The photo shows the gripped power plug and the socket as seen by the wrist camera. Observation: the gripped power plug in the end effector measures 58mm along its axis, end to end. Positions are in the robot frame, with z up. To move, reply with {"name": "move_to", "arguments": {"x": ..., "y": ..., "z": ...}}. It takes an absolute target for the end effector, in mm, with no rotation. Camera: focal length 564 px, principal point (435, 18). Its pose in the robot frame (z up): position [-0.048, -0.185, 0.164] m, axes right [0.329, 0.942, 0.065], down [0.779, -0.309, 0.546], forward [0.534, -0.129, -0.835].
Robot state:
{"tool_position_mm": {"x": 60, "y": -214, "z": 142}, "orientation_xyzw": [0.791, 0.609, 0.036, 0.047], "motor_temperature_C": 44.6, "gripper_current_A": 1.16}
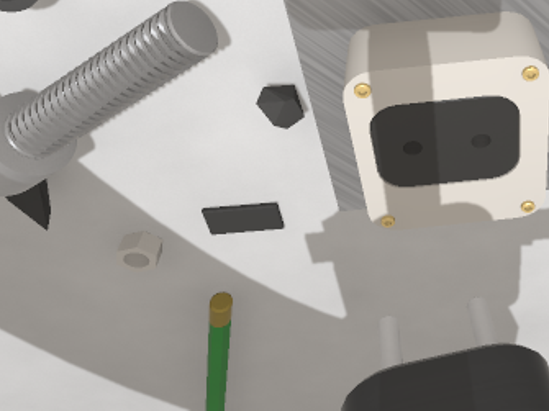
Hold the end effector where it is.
{"name": "move_to", "arguments": {"x": 60, "y": -214, "z": 142}}

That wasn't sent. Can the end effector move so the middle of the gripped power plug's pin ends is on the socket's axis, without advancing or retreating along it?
{"name": "move_to", "arguments": {"x": 60, "y": -207, "z": 142}}
